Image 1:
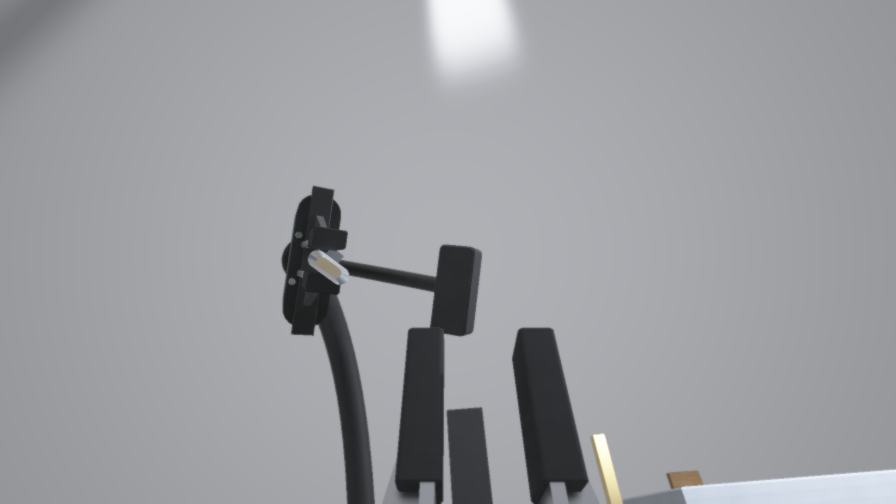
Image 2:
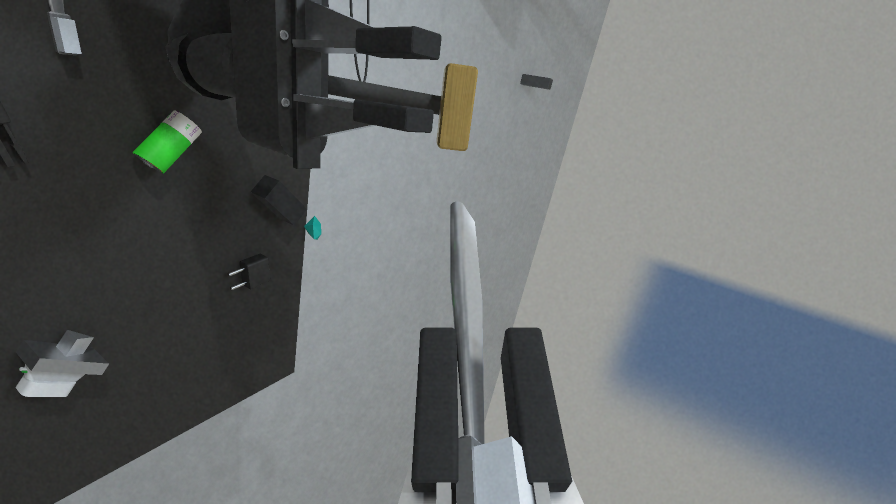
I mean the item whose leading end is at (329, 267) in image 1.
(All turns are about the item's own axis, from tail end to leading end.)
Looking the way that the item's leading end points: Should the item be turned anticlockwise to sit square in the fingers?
No

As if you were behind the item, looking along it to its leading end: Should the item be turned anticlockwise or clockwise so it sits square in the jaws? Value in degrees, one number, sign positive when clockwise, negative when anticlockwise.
30

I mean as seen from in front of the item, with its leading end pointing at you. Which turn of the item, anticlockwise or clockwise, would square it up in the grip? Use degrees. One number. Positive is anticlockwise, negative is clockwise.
30

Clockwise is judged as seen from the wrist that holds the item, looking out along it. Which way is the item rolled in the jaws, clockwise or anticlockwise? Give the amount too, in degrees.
Anticlockwise, 30°
